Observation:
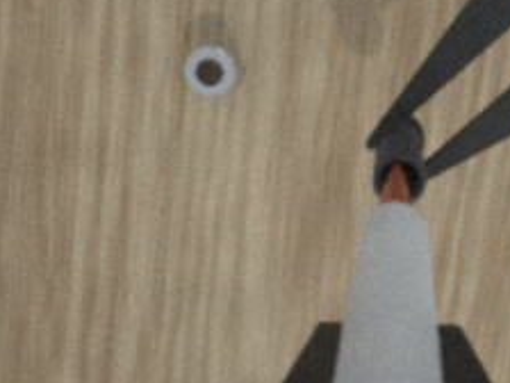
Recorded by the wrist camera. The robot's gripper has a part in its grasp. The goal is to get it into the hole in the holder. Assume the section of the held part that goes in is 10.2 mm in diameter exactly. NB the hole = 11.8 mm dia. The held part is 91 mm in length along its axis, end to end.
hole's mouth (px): [399, 181]
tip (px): [397, 167]
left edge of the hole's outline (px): [377, 181]
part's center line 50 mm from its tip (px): [393, 256]
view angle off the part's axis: 18°
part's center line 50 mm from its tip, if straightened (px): [396, 252]
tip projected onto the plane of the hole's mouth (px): [397, 165]
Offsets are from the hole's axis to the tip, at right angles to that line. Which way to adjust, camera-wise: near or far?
Far.
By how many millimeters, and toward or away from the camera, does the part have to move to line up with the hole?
4.4 mm away from the camera.
